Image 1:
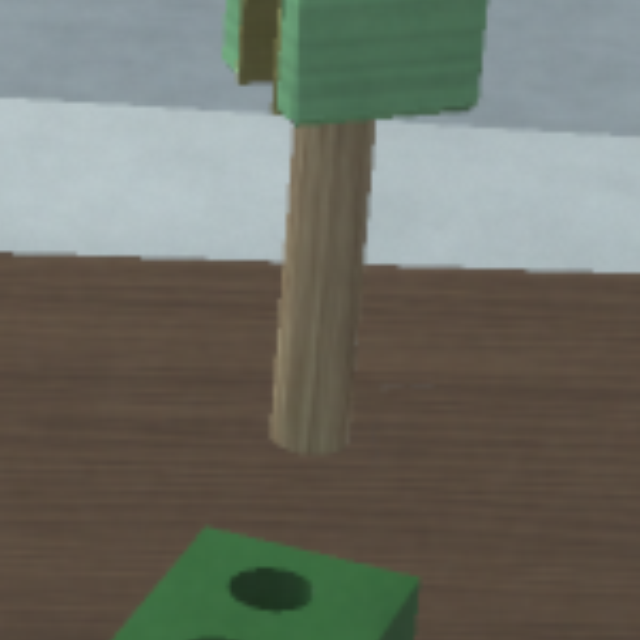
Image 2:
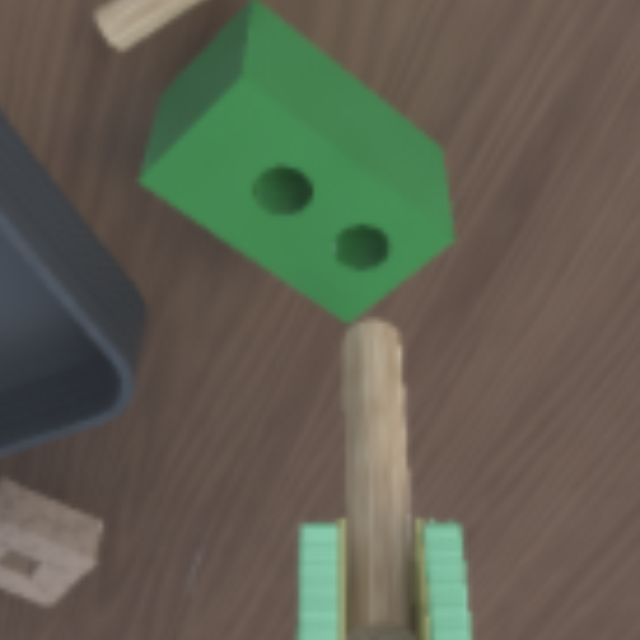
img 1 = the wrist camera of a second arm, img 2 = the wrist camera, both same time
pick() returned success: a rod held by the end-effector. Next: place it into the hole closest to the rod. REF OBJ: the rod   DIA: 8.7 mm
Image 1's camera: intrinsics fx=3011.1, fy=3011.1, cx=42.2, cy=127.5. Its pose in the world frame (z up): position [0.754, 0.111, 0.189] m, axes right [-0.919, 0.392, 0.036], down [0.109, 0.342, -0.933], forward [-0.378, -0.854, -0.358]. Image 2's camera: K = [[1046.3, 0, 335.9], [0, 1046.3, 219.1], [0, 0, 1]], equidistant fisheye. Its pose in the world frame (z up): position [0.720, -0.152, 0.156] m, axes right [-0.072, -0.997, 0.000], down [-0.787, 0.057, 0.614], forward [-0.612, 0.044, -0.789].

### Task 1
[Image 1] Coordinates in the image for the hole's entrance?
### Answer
(271, 589)
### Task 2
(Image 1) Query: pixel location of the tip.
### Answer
(309, 436)
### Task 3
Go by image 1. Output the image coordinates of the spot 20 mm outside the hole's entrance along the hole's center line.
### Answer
(283, 427)
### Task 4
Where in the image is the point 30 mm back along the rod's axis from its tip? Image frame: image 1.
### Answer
(329, 184)
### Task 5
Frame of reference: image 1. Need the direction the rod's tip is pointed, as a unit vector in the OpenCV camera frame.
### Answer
[-0.04, 0.93, 0.36]
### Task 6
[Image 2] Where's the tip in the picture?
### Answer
(372, 340)
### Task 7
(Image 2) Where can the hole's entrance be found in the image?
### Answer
(361, 248)
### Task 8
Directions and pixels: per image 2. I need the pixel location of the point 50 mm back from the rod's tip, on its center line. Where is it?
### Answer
(380, 623)
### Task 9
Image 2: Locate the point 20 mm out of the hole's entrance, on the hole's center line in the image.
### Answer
(363, 332)
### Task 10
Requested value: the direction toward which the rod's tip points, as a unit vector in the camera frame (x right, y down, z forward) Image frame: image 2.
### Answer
[0.00, -0.62, 0.79]
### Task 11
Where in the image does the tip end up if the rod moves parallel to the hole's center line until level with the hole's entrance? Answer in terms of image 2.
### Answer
(369, 266)
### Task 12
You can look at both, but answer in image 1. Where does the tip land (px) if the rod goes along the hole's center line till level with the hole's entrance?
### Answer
(299, 578)
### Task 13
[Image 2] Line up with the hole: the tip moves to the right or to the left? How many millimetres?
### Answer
left, 1.3 mm
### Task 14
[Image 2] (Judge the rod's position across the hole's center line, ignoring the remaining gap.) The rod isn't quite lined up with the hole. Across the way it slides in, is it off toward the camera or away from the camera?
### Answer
away
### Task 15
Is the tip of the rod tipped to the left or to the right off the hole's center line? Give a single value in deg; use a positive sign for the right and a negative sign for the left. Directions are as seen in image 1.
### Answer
0
